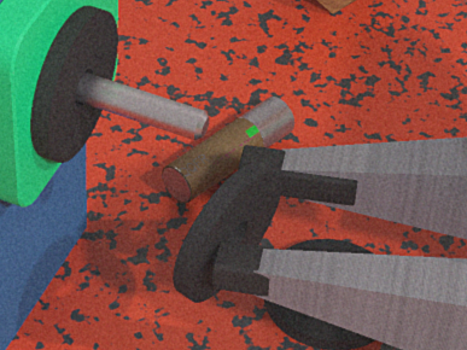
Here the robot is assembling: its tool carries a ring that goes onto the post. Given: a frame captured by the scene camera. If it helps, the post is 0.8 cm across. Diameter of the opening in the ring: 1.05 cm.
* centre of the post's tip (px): (205, 127)

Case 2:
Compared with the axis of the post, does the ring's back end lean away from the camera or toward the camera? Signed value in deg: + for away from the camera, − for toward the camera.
-7

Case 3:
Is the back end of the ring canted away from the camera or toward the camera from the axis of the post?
toward

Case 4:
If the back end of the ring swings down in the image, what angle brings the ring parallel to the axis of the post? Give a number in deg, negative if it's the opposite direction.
-13

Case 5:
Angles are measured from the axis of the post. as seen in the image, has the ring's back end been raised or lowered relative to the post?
it's been lowered.
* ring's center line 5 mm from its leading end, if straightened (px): (237, 233)
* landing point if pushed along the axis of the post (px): (196, 219)
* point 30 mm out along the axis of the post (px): (317, 164)
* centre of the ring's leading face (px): (220, 227)
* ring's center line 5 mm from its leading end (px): (235, 237)

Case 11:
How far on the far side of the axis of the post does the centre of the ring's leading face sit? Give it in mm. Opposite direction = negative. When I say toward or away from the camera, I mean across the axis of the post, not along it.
23.2

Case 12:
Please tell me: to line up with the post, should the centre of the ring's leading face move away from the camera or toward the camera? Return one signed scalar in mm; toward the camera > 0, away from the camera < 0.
23.2
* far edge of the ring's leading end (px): (243, 235)
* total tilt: 15 degrees
